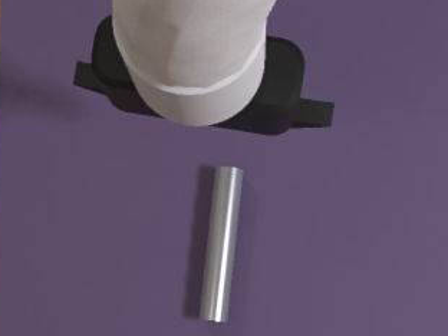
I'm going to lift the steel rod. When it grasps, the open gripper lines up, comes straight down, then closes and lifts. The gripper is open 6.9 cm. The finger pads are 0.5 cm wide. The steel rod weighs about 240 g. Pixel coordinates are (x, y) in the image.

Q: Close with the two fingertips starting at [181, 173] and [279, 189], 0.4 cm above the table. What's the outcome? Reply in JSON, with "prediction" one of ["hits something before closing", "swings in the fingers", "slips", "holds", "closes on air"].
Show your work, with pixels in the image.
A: Way in: clear.
The fingers overlap it by 1.5 cm from their tips.
Width at the pads: 1.9 cm
Once gripped, the pads press on it head-on.
Weight: about 240 g
Center of mass: [221, 244], 4.5 cm horizontally from the middle of where it's gripped
The pads can hold that.
Answer: {"prediction": "holds"}
